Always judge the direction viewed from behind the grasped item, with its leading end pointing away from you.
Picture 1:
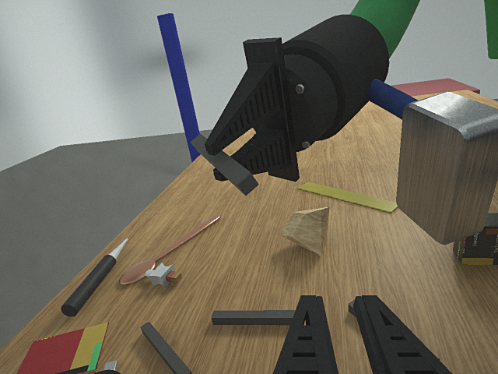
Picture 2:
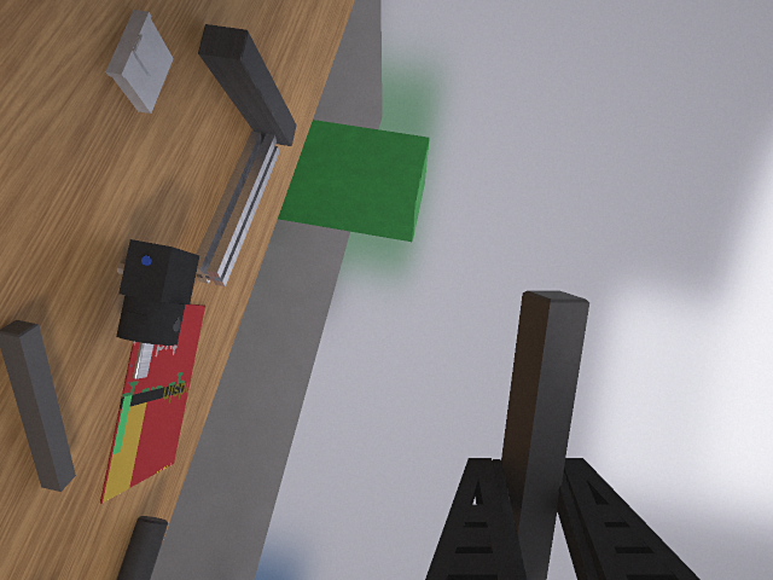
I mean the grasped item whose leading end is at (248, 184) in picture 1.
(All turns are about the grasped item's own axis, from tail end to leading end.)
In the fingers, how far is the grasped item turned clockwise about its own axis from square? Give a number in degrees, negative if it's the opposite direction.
18
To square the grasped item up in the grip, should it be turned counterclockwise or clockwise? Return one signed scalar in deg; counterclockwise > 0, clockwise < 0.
18
